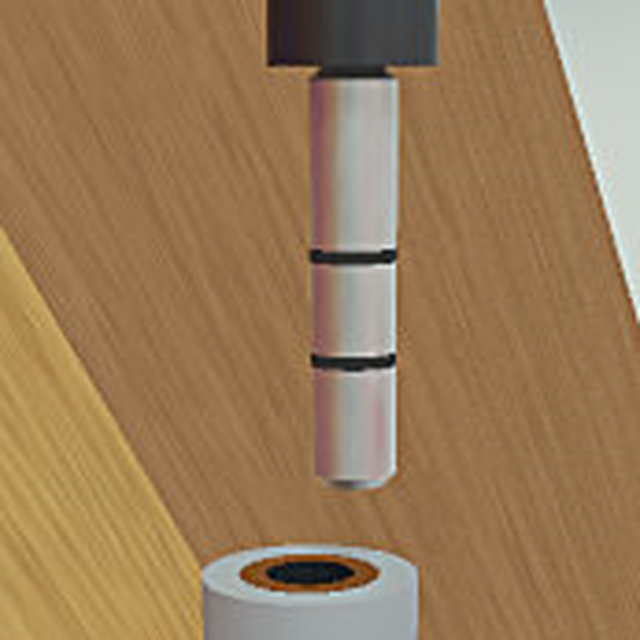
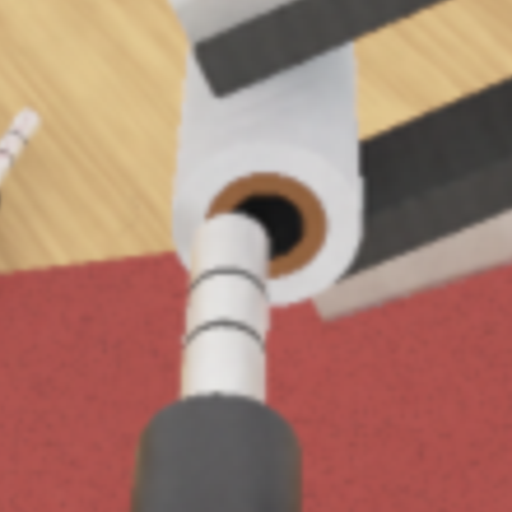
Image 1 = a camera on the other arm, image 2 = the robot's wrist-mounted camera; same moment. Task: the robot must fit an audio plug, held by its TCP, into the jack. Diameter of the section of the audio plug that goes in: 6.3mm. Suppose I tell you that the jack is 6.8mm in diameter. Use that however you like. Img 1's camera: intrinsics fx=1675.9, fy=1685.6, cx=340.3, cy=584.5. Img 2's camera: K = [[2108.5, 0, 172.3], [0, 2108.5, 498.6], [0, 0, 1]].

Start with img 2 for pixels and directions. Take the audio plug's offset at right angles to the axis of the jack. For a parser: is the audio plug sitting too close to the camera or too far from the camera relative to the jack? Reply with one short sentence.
It is too close to the camera.
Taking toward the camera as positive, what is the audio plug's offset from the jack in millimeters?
2.4 mm
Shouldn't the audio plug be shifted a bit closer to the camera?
No
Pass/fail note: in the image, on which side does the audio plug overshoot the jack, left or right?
Left
